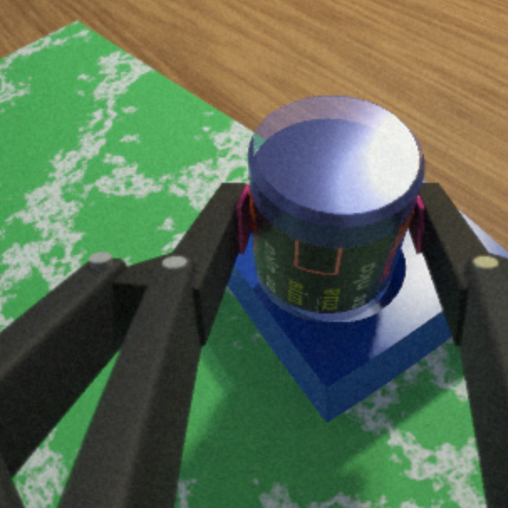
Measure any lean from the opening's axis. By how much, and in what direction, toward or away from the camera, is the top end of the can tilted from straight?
4° toward the camera
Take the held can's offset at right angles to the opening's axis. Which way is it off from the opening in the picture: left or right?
Left
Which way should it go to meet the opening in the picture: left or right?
Right
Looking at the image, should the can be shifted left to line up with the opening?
No
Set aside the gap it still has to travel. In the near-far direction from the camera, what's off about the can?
It's too near the camera.
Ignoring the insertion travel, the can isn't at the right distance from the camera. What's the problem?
It's too close to the camera.
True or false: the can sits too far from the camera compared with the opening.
False
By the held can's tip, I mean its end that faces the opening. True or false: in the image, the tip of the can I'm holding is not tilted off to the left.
False
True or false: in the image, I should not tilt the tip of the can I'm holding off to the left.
True
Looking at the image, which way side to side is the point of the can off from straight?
Left
